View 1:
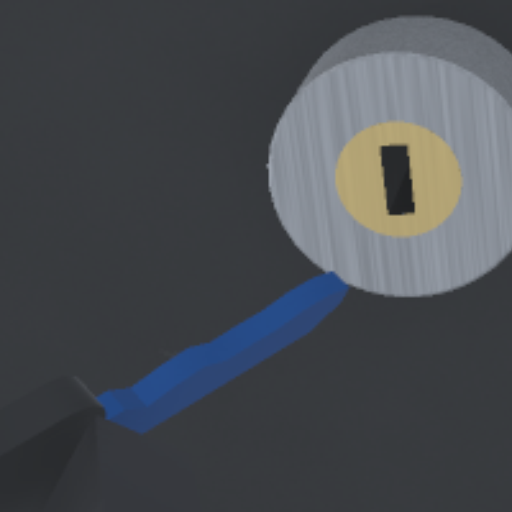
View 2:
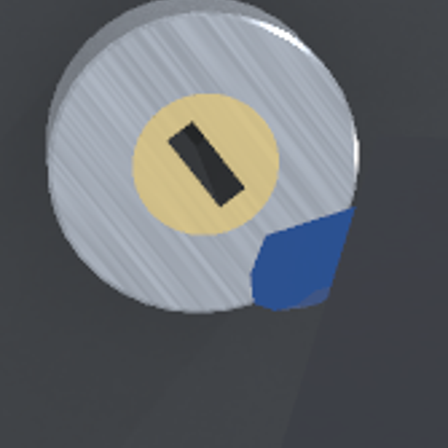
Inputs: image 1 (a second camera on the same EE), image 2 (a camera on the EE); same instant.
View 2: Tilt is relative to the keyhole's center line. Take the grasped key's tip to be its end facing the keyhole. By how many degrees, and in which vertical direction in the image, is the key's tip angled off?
20° down
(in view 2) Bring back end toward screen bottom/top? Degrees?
Toward screen bottom, 20°
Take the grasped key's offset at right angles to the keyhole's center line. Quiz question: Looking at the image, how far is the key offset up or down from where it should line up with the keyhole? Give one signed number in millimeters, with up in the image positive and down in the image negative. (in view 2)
-2.9 mm
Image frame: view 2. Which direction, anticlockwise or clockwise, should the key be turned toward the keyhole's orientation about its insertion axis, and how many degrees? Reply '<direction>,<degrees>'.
anticlockwise,36
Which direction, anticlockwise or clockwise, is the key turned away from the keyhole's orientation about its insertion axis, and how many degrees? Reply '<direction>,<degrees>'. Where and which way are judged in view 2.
clockwise,36
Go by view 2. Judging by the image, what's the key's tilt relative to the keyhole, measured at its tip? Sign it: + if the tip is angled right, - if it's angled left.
-24°
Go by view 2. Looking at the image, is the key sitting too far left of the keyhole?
No
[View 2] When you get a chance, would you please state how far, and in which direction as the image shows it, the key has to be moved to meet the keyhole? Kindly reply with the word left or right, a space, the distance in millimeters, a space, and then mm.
left 1.6 mm
